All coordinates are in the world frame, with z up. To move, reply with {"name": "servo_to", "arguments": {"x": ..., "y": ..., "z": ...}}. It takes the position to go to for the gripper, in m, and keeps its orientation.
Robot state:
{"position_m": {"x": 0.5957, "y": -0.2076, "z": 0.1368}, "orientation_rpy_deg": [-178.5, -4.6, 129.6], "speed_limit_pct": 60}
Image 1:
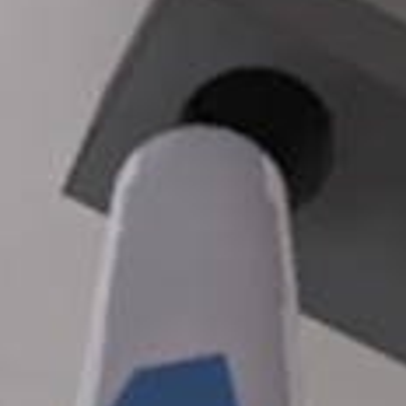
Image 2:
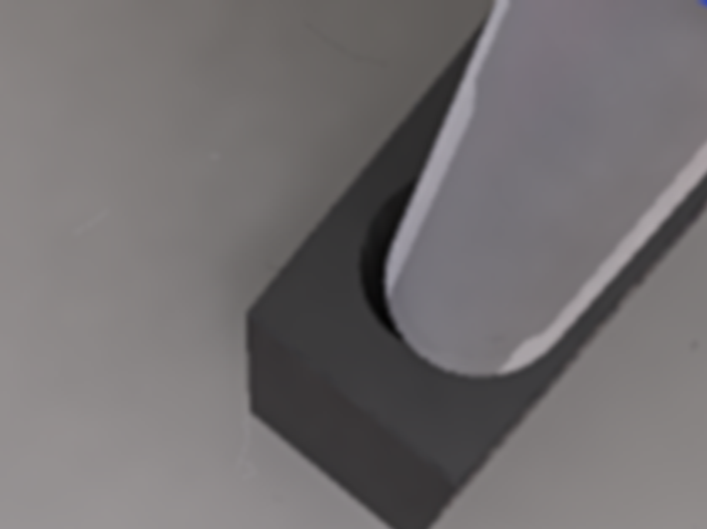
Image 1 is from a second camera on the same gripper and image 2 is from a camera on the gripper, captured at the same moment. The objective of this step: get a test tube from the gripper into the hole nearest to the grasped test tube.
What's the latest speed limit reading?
60%
